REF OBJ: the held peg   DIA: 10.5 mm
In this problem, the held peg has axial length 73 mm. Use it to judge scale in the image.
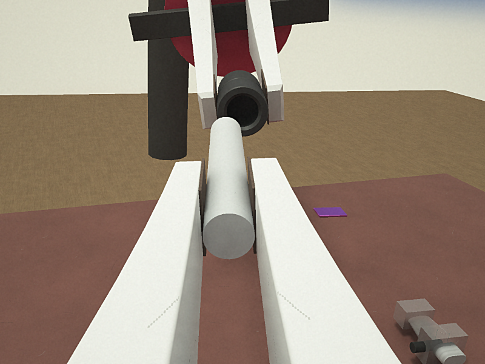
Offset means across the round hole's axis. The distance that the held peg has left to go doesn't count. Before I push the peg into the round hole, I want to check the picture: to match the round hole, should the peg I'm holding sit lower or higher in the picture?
higher

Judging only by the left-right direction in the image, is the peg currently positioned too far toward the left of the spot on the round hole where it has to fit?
Yes
